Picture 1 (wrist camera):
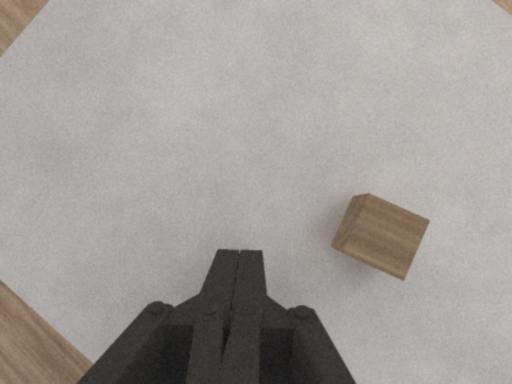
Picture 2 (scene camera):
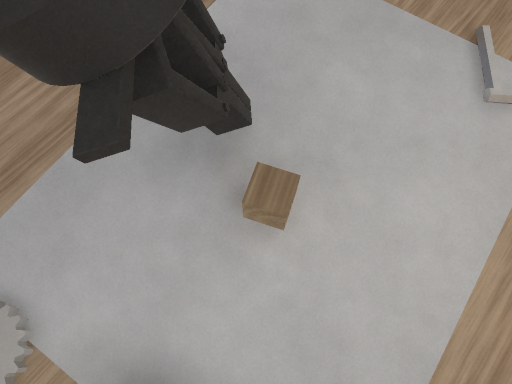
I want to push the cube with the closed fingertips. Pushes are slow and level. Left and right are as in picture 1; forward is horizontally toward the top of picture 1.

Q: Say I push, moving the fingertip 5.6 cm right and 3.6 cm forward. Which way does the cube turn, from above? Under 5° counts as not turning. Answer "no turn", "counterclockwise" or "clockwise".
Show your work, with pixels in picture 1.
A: The push goes from (240, 275) to (385, 181).
In picture 1, it goes mostly right.
The center of mass is at (375, 234).
The push's line passes above the center of mass.
Pushing right, above the center of mass, turns it clockwise.
Answer: clockwise
